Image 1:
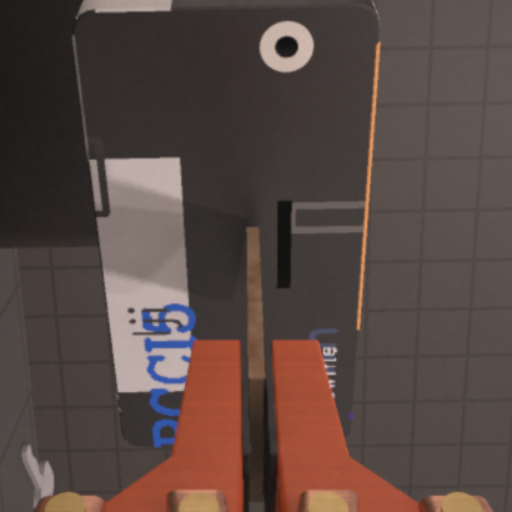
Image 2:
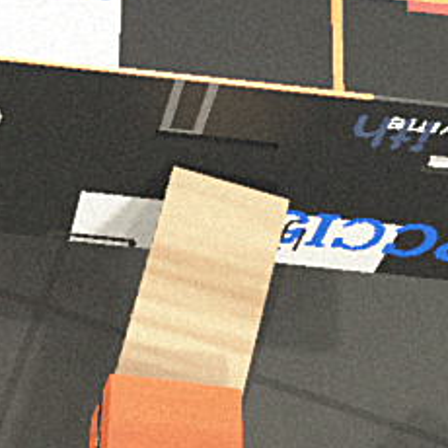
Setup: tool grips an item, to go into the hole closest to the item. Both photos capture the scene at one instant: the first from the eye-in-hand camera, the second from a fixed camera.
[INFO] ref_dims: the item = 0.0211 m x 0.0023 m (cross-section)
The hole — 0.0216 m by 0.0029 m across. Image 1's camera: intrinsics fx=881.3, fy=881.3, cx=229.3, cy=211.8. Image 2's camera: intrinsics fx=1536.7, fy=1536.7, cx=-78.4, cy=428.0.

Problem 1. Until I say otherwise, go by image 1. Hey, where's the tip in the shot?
(252, 275)
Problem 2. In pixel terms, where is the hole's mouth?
(284, 245)
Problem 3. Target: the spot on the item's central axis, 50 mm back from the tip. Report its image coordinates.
(255, 418)
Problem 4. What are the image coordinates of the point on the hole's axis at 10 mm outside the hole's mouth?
(286, 275)
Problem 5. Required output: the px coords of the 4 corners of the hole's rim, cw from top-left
(277, 200), (292, 200), (290, 288), (276, 288)
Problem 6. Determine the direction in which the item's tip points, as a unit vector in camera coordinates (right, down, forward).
[0.01, -0.36, 0.93]
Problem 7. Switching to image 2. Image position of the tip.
(230, 186)
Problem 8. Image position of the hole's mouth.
(216, 141)
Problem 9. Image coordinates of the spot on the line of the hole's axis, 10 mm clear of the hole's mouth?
(215, 189)
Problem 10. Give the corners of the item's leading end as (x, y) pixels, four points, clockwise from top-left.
(174, 165), (289, 199), (285, 206), (171, 172)
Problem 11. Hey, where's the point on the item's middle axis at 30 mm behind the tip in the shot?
(192, 328)
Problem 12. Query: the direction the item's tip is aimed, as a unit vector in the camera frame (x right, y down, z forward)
[0.29, -0.87, 0.40]
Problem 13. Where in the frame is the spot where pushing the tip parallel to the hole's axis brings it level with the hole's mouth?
(230, 165)
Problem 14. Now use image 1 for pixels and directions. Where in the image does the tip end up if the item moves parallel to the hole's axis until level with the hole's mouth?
(251, 262)
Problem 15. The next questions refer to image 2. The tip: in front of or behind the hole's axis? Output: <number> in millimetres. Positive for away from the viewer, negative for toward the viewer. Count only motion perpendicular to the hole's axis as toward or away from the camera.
7.3
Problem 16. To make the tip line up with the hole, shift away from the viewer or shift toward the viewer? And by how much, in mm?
toward, 7.3 mm
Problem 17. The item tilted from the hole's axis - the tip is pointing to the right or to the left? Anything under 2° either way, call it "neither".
right
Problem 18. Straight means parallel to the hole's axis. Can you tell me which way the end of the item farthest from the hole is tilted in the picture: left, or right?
Left
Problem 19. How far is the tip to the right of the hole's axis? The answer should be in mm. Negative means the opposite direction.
2.5
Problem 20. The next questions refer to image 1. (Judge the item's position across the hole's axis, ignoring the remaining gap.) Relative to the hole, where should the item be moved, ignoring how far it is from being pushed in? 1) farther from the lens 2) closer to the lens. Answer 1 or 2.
2
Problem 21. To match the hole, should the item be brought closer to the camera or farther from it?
Closer
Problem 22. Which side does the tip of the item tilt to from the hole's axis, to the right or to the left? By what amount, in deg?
0°
